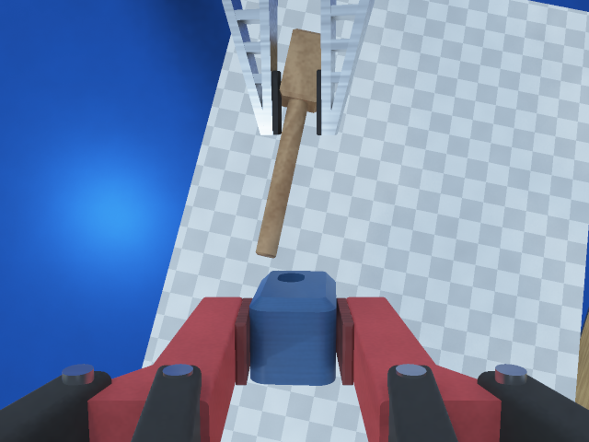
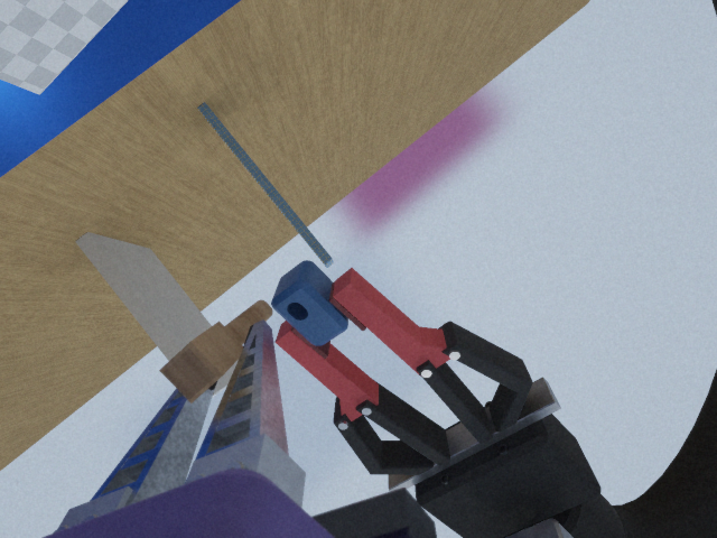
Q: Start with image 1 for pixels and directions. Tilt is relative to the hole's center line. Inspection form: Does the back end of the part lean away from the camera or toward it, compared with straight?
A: The back end leans 16° away from the camera.
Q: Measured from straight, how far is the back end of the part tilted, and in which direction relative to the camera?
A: 16°, away from the camera
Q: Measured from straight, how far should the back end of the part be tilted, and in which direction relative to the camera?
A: 16°, toward the camera
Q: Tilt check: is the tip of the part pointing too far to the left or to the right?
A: left
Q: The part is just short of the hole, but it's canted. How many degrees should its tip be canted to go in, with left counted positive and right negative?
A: -12°
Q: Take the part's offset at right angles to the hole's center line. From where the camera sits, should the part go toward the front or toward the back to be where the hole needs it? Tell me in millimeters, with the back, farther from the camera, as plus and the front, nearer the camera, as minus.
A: -11.0 mm
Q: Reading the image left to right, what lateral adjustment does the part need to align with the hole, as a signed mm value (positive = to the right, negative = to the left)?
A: +6.7 mm
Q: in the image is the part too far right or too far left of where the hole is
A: too far left
